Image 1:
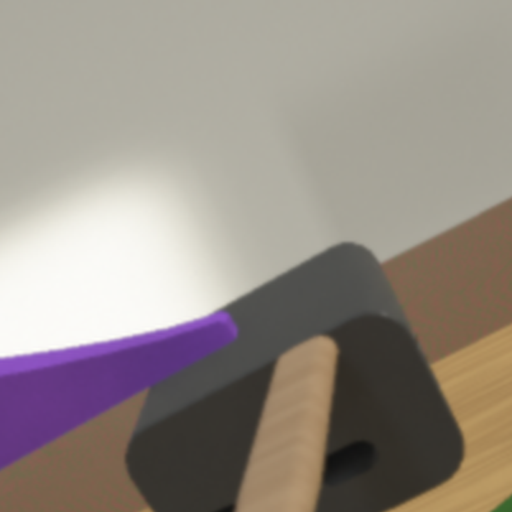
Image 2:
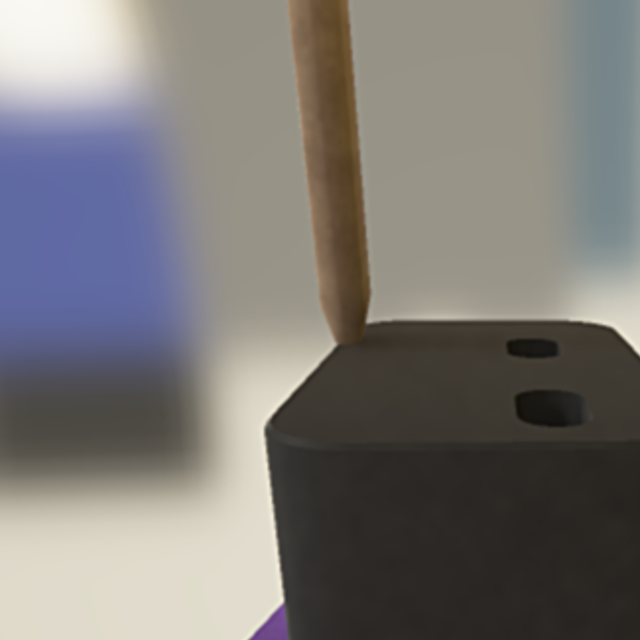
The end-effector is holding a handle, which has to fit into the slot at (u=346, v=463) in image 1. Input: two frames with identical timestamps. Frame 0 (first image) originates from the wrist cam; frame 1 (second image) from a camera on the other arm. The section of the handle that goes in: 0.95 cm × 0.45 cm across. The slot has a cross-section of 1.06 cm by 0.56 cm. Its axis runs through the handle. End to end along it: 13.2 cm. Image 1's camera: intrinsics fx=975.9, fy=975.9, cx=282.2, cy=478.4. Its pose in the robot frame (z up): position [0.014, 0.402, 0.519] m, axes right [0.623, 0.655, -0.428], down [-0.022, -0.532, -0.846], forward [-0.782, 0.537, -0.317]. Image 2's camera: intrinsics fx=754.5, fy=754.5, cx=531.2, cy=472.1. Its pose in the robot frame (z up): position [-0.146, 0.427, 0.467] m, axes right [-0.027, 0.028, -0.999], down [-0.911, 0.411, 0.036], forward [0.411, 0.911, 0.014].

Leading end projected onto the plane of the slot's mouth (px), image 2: [350, 341]
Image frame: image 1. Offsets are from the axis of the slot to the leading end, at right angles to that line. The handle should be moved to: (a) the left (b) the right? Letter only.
b
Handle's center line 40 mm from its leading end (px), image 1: [284, 465]
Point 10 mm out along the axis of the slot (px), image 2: [534, 248]
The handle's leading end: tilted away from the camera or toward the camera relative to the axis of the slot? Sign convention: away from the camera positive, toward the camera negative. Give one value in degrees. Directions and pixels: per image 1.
-2
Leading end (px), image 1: [308, 350]
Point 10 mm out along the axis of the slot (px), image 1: [351, 489]
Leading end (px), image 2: [350, 336]
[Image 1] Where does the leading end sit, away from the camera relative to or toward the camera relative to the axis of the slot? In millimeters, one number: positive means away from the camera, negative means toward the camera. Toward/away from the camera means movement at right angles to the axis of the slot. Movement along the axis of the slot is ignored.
-19.4
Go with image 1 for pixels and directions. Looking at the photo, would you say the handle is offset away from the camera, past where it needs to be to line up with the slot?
No
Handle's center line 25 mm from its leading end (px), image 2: [325, 72]
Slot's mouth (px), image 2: [533, 347]
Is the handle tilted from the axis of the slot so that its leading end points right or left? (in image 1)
Right
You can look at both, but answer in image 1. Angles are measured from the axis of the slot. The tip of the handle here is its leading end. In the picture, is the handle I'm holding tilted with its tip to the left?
No
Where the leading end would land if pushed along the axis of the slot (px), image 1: [308, 349]
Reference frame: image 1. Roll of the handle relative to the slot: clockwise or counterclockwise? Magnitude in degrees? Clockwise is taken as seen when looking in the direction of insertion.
Counterclockwise, 1°
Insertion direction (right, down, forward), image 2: [-0.01, 0.94, 0.35]
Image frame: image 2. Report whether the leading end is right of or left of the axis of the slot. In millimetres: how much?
Left, 19.2 mm
